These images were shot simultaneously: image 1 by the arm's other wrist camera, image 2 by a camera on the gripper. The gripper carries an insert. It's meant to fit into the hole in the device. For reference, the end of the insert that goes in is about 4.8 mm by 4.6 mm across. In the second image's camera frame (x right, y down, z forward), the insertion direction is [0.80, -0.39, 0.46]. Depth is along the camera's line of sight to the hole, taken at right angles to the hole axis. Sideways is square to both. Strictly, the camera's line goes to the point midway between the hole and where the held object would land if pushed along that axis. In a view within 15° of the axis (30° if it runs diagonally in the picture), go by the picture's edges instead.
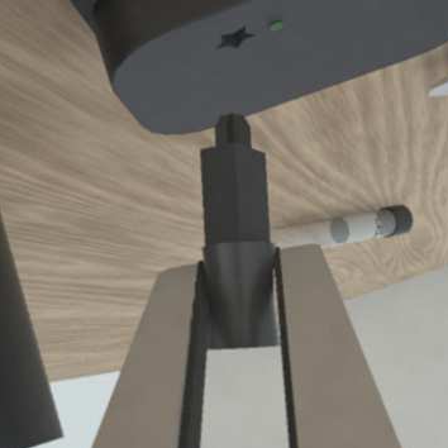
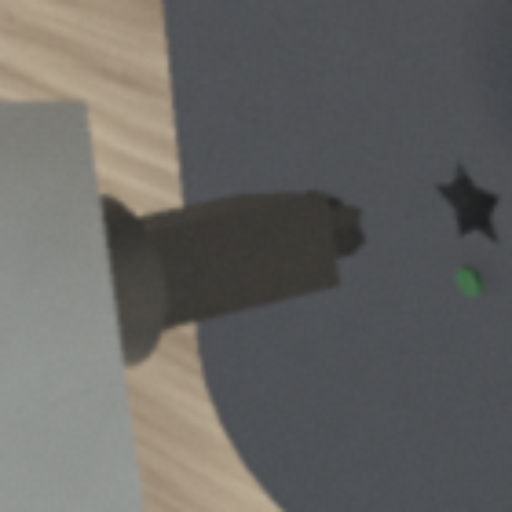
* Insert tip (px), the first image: [231, 116]
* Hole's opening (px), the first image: [234, 38]
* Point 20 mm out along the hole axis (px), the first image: [279, 176]
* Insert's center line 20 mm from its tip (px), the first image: [239, 264]
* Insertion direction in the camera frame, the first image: [-0.30, -0.95, 0.10]
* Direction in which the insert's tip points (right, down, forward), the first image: [-0.05, -1.00, 0.04]
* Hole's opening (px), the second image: [470, 205]
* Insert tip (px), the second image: [349, 224]
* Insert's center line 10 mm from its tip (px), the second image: [218, 255]
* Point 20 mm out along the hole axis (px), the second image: [226, 346]
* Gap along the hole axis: 10 mm
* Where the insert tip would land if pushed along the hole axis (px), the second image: [469, 157]
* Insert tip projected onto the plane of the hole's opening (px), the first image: [209, 48]
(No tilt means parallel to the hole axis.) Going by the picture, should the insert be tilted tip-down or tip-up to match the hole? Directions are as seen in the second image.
tip-up
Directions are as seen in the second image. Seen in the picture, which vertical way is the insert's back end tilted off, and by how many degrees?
Up, 12°
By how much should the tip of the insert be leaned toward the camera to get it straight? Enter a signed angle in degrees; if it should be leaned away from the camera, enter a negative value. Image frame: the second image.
9°
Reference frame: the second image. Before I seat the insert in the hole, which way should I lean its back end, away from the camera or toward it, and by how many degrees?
Away from the camera, by 9 degrees.
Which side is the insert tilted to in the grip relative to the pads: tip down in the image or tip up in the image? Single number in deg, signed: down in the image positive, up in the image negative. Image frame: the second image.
6
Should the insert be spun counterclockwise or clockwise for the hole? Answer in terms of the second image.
Clockwise
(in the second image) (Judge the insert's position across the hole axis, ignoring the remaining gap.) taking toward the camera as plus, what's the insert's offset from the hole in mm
+3 mm
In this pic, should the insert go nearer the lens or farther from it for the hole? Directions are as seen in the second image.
Farther
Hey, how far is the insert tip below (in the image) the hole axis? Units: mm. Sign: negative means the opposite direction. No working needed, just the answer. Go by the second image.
-3
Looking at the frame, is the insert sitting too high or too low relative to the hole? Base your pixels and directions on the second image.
Too high
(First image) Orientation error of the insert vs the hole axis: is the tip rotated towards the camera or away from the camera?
Towards
